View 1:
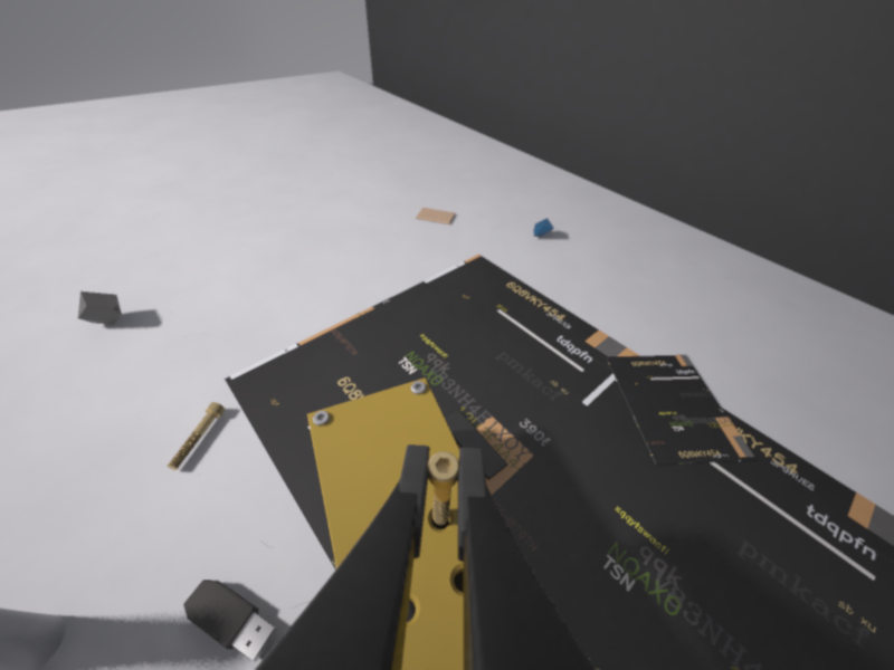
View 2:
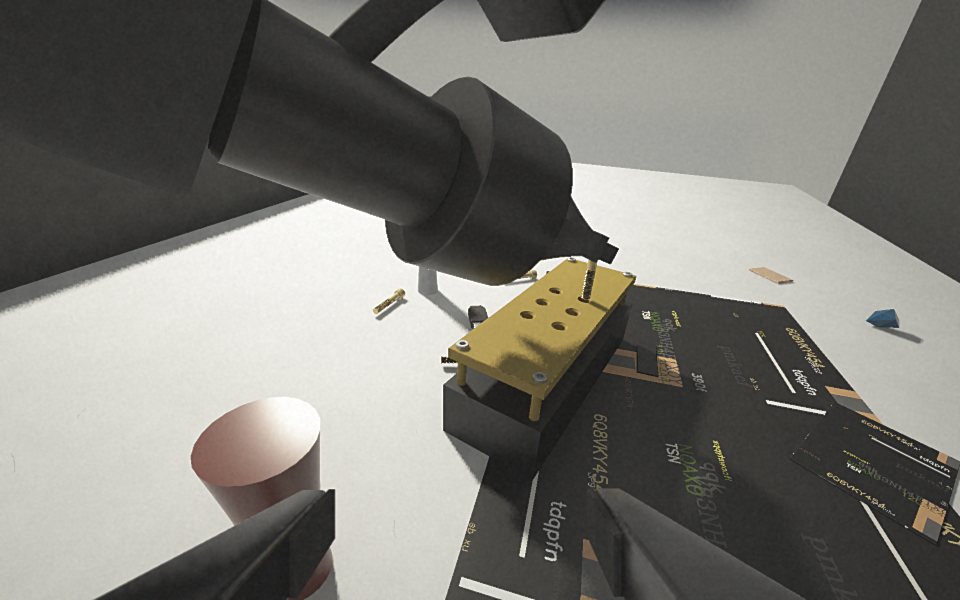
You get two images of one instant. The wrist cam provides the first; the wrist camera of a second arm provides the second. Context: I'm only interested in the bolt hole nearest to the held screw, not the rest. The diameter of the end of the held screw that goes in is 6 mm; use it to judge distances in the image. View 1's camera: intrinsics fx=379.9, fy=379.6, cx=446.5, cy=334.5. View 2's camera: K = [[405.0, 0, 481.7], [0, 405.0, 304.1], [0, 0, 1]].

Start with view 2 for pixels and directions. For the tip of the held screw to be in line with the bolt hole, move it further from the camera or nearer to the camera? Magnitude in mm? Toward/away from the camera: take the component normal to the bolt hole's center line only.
Nearer, 0.2 mm

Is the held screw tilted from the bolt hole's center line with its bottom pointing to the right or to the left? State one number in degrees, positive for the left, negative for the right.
0
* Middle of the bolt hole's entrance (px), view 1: (440, 518)
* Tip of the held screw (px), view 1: (441, 516)
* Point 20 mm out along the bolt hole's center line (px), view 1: (442, 496)
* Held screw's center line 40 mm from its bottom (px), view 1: (443, 466)
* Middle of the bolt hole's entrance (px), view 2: (585, 299)
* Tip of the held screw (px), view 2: (585, 297)
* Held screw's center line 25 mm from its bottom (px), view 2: (592, 262)
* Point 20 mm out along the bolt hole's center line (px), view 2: (590, 271)
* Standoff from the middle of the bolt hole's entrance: 1.3 mm
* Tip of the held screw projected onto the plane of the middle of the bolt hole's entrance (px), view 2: (585, 299)
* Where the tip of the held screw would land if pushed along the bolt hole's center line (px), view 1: (441, 517)
